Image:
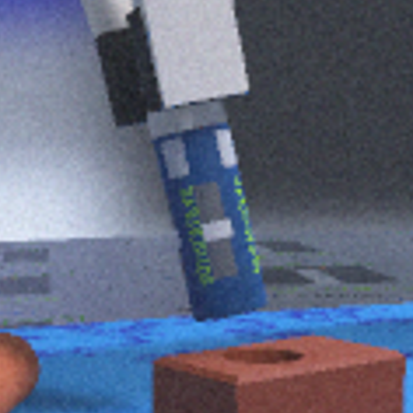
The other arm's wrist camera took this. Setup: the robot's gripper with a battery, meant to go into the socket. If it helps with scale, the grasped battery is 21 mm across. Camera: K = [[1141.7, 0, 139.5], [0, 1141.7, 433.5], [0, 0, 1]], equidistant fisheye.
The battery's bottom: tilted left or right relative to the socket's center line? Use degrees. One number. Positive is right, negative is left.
+11

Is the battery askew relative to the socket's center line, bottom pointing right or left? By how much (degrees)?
right, 11 deg

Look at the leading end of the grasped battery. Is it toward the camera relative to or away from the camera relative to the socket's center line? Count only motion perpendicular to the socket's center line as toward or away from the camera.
away

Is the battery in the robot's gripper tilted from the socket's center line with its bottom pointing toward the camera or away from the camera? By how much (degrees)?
toward, 1 deg

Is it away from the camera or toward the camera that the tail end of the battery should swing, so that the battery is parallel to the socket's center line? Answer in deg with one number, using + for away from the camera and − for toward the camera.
-1
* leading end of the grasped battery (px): (230,313)
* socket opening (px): (263,356)
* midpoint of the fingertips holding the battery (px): (181,110)
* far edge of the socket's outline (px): (263,348)
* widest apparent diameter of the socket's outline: 82 px
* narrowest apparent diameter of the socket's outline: 15 px
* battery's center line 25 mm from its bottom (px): (211,224)
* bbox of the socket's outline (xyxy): [222, 348, 304, 363]
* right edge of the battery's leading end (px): (268,305)
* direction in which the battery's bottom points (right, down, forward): [0.22, 0.95, 0.20]
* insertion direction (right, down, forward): [0.03, 0.97, 0.25]

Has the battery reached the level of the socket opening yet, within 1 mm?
no
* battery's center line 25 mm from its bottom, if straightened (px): (229,222)
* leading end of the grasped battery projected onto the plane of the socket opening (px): (231,346)
